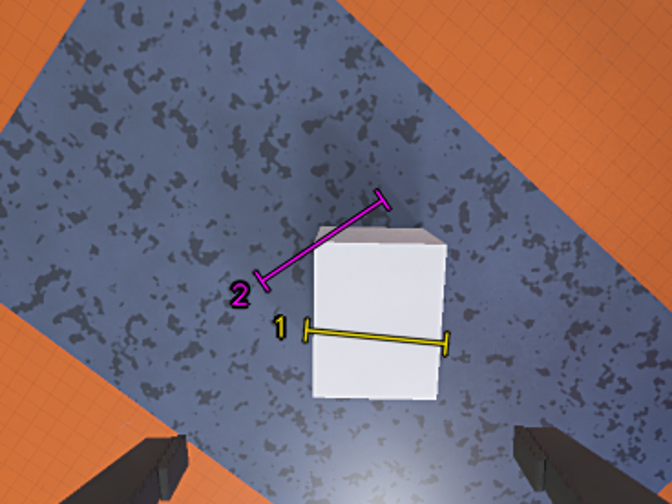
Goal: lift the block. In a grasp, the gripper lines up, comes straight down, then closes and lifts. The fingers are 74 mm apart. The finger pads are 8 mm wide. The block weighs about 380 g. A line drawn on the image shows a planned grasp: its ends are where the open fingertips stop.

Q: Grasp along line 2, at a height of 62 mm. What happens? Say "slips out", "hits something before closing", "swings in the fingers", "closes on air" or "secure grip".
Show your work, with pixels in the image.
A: Open fingertips: (261, 281) and (382, 200)
Way in: clear.
The fingers overlap it by 28 mm from their tips.
They meet a corner or a slope.
That's too steep for friction to hold.
Answer: slips out
